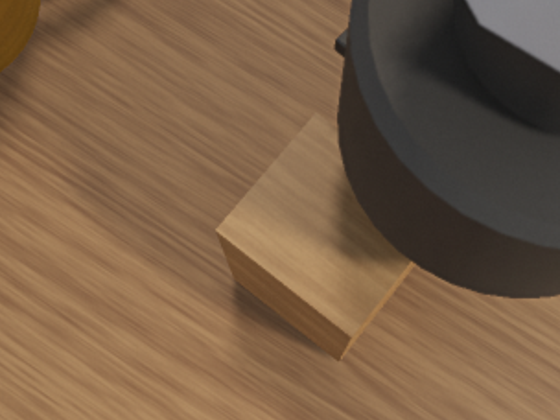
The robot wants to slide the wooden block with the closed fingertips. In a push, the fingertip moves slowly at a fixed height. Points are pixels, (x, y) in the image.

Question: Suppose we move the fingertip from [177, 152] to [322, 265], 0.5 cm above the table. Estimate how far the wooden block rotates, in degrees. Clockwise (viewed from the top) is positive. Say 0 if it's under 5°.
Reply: 0
